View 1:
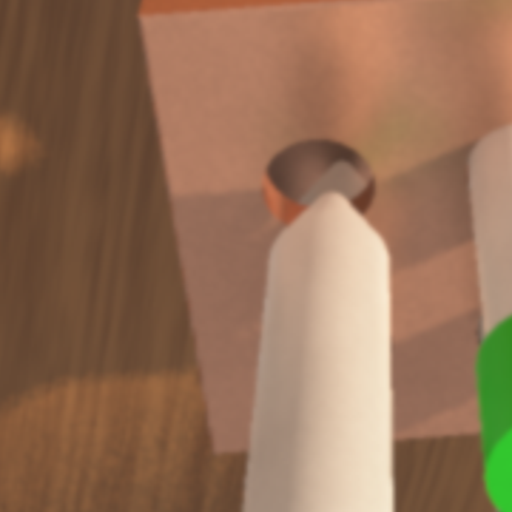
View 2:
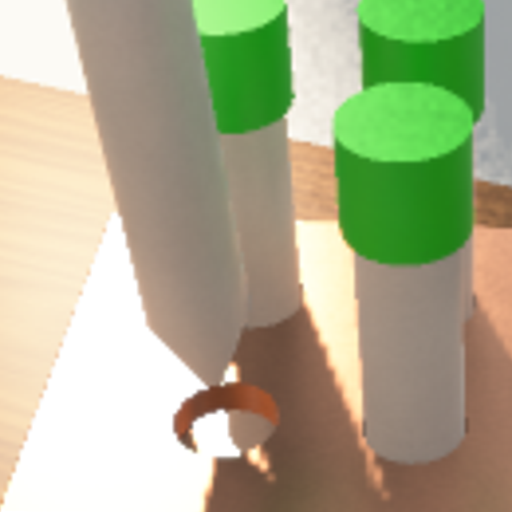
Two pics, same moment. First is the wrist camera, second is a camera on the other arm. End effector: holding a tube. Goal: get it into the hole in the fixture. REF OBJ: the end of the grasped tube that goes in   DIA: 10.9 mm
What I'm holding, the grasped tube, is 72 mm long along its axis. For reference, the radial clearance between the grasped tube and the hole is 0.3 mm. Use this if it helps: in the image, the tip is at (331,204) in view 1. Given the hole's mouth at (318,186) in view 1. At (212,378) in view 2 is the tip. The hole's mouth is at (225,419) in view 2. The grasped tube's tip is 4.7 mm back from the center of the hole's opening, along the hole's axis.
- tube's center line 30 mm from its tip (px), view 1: (322,414)
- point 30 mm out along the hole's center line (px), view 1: (309,401)
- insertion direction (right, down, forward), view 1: [-0.04, -0.44, 0.90]
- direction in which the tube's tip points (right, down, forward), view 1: [-0.03, -0.39, 0.92]
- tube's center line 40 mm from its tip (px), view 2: (143,62)
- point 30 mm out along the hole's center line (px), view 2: (194,199)
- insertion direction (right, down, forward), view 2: [-0.03, 0.78, 0.62]
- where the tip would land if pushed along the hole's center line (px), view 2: (217,409)
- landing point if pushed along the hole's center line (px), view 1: (332,176)

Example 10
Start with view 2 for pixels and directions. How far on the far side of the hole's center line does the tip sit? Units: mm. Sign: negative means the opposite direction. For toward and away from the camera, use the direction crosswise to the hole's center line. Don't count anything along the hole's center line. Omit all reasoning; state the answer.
+1.8

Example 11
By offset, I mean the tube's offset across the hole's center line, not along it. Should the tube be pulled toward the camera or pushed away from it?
pulled

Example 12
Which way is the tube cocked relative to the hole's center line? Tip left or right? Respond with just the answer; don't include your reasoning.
right

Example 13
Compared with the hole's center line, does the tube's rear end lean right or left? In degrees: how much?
left, 3 degrees

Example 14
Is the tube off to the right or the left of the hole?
It's off to the left.

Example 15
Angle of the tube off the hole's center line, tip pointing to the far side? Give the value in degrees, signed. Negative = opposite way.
-1

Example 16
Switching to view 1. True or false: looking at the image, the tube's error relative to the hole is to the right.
True

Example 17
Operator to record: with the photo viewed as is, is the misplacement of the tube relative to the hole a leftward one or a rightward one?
Rightward
